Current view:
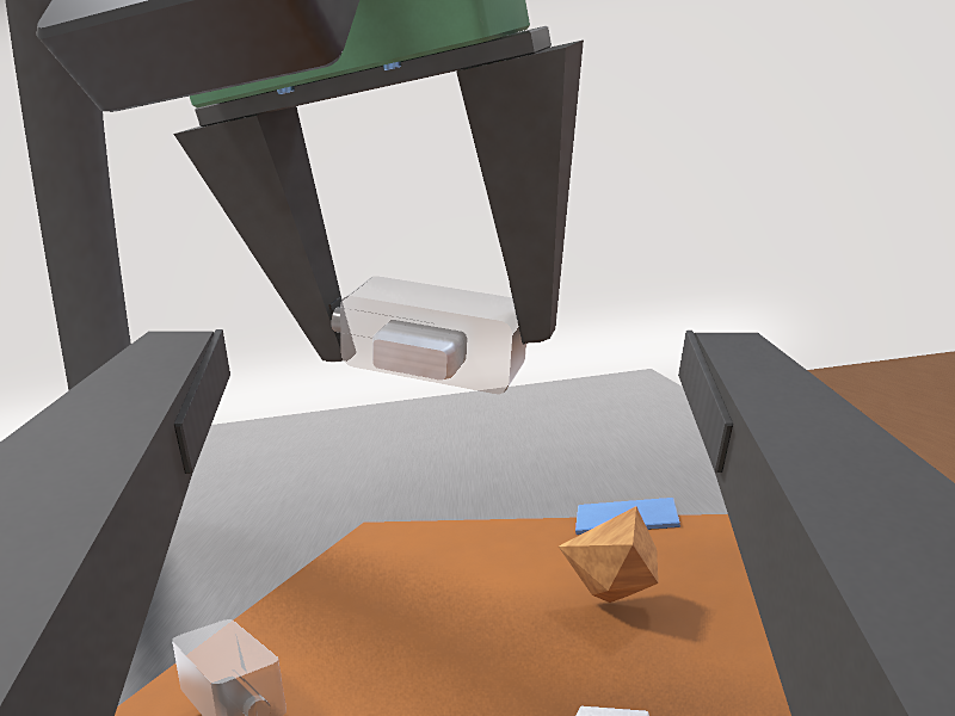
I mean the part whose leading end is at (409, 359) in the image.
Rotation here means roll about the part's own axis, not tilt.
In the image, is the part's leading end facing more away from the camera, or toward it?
Toward
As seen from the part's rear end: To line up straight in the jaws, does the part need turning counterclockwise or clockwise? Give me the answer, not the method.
Clockwise
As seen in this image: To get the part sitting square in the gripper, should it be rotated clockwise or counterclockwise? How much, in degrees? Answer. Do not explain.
16° counterclockwise
